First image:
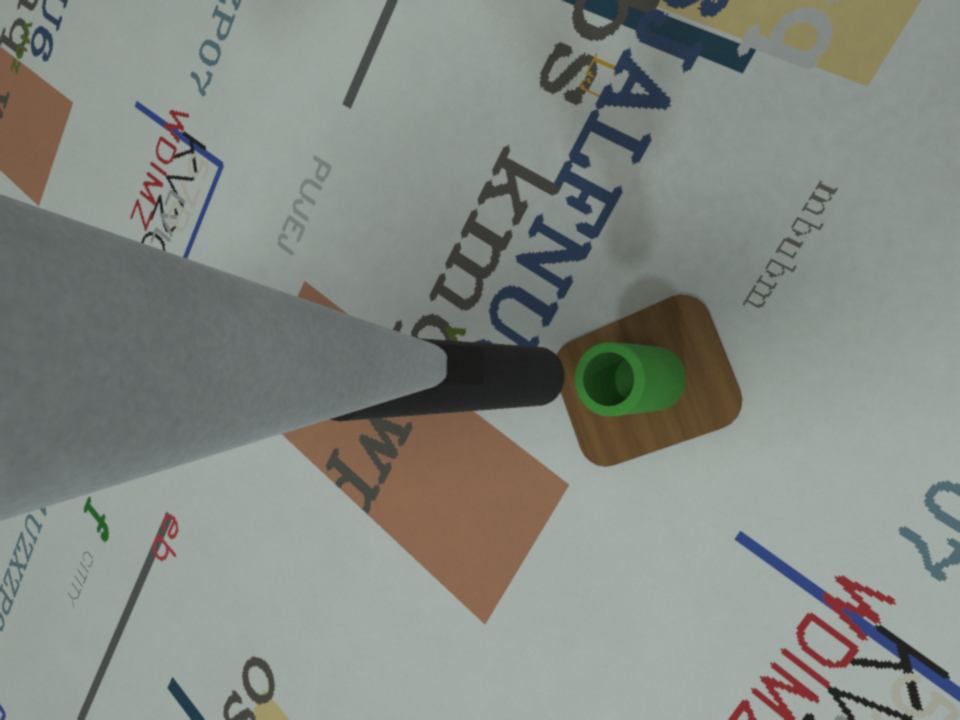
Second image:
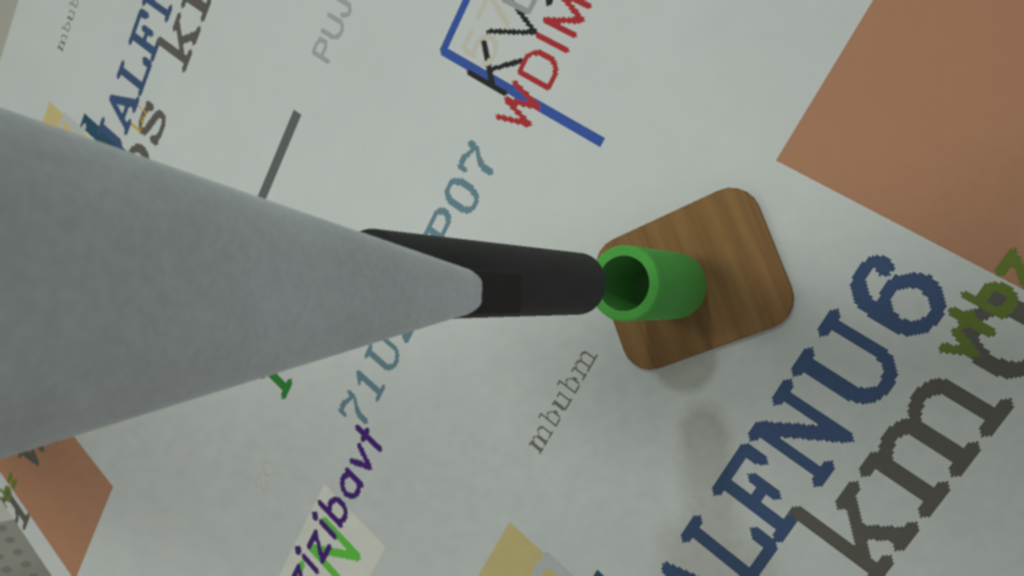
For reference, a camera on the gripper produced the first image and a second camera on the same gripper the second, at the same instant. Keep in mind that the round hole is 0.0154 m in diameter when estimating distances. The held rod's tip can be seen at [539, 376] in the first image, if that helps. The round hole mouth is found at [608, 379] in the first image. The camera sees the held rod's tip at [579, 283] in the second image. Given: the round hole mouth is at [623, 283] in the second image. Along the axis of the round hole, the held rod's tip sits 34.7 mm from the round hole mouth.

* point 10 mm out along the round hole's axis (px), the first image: [594, 379]
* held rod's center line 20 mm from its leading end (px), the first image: [498, 376]
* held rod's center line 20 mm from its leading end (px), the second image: [537, 282]
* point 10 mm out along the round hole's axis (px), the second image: [607, 282]
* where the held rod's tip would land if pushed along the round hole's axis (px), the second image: [637, 286]
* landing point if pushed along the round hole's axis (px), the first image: [594, 376]
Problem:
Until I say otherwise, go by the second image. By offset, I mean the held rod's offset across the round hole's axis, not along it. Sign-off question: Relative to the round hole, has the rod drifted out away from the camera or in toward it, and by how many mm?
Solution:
In toward the camera, 4 mm
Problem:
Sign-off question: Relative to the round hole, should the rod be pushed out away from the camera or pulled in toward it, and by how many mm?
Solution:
Out away from the camera, 4 mm
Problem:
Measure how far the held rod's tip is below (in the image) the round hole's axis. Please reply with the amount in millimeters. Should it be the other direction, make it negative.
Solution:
1
